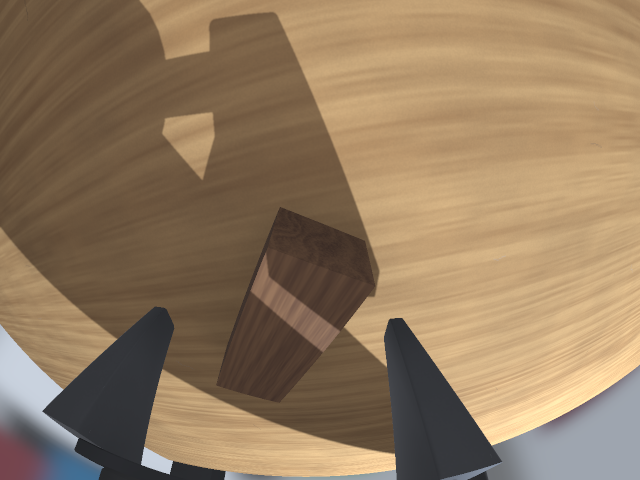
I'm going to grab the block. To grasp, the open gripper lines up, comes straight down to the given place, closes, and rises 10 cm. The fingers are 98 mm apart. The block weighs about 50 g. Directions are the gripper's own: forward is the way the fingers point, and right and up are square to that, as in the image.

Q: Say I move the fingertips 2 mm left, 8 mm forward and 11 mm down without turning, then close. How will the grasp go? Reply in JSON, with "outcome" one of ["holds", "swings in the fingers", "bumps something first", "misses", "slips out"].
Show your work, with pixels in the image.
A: Open fingertips: (179, 321) and (375, 331)
Their height above the table: 6 mm
Way in: clear.
The fingers overlap it by 20 mm from their tips.
Width at the pads: 46 mm
Once gripped, the pads press on it head-on.
Weight: about 50 g
Center of mass: (277, 327), 11 mm horizontally from the middle of where it's gripped
The pads can hold that.
Answer: {"outcome": "holds"}
